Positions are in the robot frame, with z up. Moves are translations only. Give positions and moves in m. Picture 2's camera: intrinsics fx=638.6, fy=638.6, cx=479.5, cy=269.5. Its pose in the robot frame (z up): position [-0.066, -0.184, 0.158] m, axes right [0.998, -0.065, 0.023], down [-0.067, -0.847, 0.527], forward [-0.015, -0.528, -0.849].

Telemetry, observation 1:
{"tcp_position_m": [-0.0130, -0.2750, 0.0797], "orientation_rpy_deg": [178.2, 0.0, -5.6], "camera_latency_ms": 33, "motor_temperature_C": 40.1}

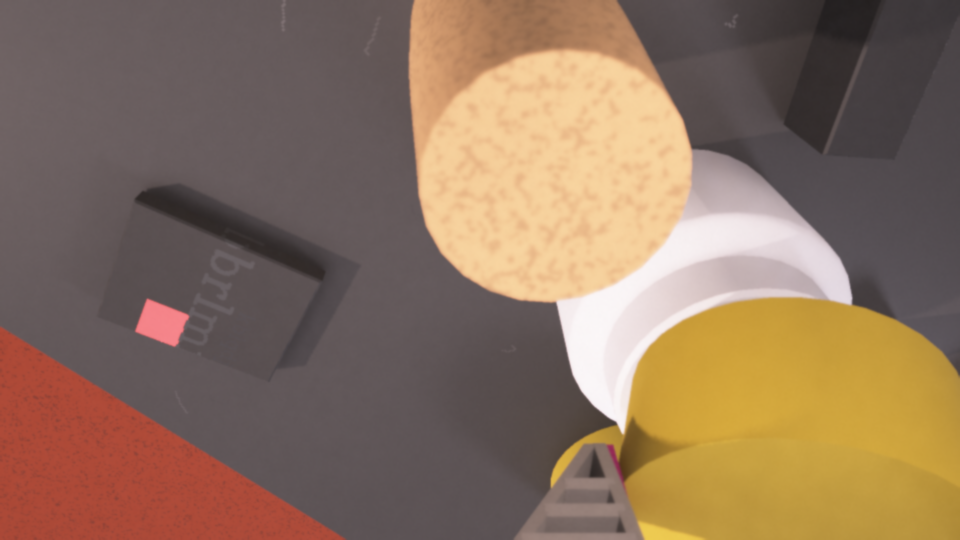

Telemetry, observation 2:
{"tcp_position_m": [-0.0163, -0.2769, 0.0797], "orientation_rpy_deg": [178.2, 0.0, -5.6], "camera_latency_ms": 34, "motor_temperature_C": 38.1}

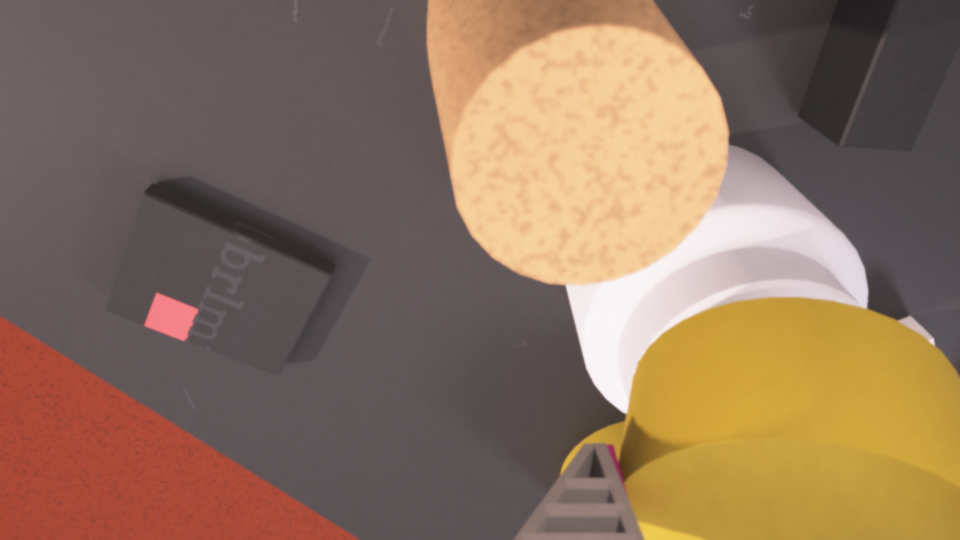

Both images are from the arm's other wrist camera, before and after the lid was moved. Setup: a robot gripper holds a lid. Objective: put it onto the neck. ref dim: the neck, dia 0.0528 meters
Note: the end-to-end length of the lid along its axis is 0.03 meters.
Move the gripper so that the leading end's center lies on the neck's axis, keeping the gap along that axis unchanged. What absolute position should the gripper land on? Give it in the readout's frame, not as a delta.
[-0.0166, -0.2815, 0.0797]
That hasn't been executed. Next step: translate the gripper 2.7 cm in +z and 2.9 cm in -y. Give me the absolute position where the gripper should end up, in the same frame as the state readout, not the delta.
[-0.0163, -0.3059, 0.1067]
